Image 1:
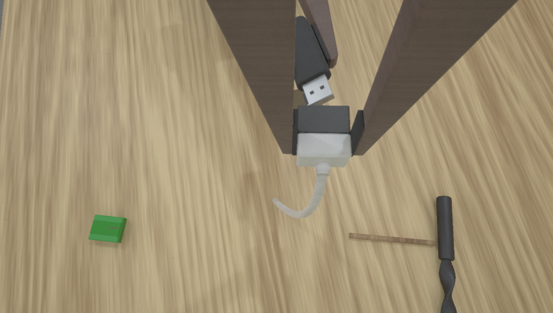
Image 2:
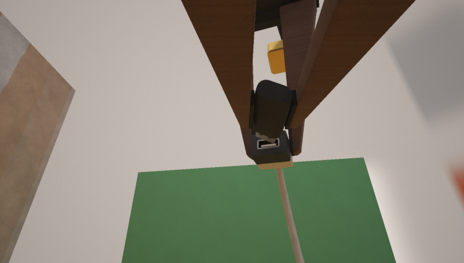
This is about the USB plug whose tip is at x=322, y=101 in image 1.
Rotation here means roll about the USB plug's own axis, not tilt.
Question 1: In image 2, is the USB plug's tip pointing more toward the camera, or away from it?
away
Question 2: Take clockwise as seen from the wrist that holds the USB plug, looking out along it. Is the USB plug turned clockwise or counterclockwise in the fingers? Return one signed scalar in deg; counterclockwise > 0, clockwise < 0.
-24
